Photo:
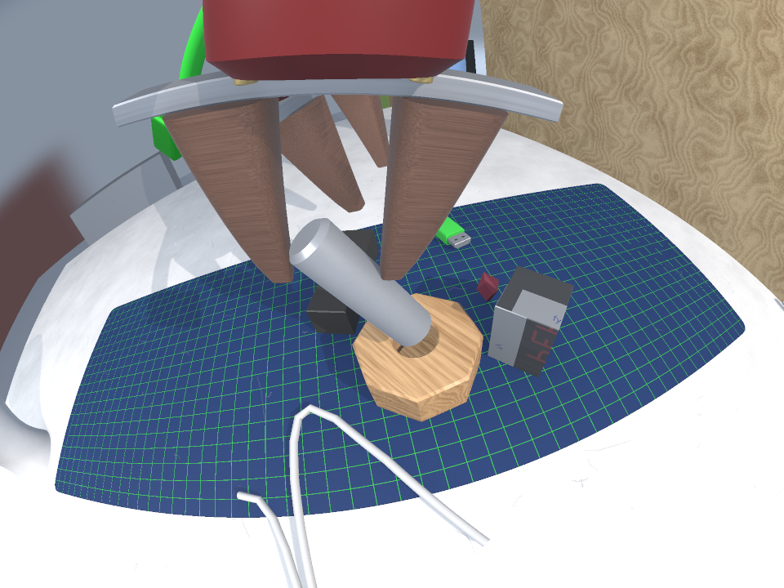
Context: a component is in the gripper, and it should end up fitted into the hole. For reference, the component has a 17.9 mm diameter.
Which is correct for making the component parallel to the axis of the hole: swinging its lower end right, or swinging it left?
left

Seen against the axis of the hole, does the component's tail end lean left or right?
left

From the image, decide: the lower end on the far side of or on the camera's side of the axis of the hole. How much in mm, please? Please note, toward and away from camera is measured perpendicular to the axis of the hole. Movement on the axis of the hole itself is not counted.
5 mm to the camera's side

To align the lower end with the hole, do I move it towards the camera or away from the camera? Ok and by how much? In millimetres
5 mm away

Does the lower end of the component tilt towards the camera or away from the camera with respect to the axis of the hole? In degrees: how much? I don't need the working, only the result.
1° away
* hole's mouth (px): (415, 337)
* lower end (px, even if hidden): (415, 328)
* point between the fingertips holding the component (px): (336, 274)
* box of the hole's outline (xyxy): [392, 319, 437, 356]
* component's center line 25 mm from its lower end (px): (378, 298)
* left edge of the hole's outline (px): (392, 340)
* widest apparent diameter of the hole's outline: 46 px
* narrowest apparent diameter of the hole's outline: 37 px
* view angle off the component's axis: 44°
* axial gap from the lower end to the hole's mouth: 12 mm
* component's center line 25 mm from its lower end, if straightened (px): (408, 286)
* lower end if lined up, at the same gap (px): (412, 320)
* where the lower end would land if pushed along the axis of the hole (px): (417, 345)
